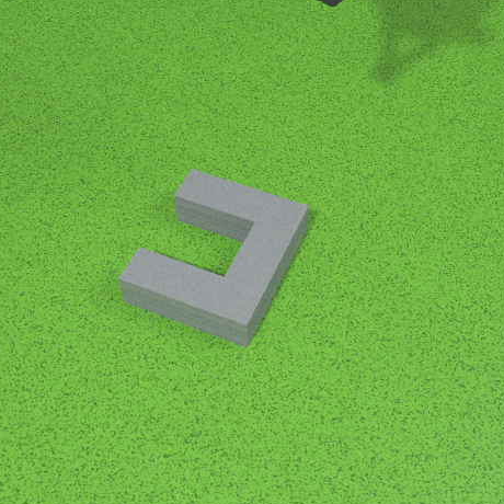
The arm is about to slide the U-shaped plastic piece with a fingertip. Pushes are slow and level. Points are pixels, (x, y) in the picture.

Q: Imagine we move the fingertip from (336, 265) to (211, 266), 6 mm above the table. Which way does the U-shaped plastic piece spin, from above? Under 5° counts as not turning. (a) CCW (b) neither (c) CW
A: b

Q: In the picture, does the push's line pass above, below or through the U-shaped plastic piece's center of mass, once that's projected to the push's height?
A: Through it

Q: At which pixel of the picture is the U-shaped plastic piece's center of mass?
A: (226, 256)
